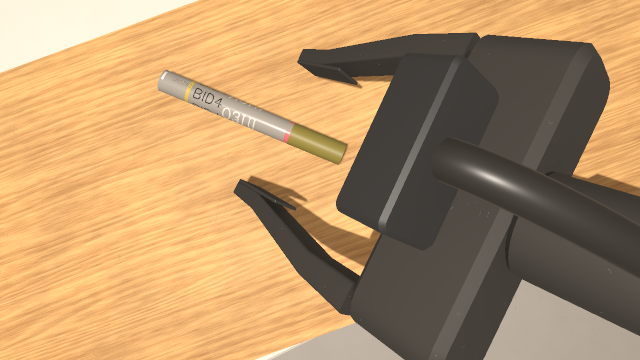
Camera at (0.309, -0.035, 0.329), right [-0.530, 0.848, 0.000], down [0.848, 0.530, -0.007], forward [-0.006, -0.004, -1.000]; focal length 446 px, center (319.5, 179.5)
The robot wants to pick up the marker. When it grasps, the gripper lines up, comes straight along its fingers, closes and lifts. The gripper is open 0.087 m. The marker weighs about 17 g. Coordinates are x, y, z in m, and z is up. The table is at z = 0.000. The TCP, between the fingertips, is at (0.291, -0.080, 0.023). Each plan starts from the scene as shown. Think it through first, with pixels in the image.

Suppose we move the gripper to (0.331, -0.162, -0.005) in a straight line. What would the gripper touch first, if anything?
Path of the gripper's tip: (278, 126) to (160, 117)
Height above the table: 0.023 m to -0.005 m
After 0.057 m, a finger hits the table at (188, 183).
Answer: The table

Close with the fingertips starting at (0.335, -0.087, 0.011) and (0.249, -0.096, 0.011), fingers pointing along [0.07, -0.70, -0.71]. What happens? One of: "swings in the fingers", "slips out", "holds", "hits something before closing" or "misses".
Open fingertips: (238, 175) and (292, 66)
Their height above the table: 0.011 m
Way in: clear.
The fingers overlap it by 0.016 m from their tips.
Width at the pads: 0.015 m
Once gripped, the pads press on it about 5° from head-on.
Weight: about 17 g
Center of mass: (253, 117)
The pads can hold that.
Answer: holds

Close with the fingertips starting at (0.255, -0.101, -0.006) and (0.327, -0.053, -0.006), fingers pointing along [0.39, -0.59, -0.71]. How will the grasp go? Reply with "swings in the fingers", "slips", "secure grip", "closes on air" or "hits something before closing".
Open fingertips: (283, 75) and (287, 191)
Their height above the table: -0.006 m
Way in: a finger hits the table at (311, 195).
Answer: hits something before closing

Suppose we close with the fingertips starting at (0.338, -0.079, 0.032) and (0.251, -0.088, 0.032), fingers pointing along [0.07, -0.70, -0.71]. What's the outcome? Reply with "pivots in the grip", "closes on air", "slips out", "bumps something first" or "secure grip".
Open fingertips: (241, 184) and (298, 67)
Their height above the table: 0.032 m
Way in: clear.
Between the pads: nothing. They close 0.012 m short of it.
Answer: closes on air

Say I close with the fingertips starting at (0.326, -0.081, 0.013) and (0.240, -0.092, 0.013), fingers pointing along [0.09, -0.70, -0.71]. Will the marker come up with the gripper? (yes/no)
Open fingertips: (251, 169) and (303, 58)
Their height above the table: 0.013 m
Way in: clear.
The fingers overlap it by 0.014 m from their tips.
Width at the pads: 0.016 m
Once gripped, the pads press on it about 10° from head-on.
Weight: about 17 g
Center of mass: (253, 117)
The pads can hold that.
Answer: yes

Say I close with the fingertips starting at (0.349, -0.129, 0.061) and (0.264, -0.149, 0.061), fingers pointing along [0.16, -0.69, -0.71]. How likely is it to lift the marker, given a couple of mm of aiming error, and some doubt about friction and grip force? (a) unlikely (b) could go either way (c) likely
Open fingertips: (152, 155) and (199, 19)
Their height above the table: 0.061 m
Way in: clear.
Between the pads: nothing. They close 0.054 m to the side of it.
Answer: a
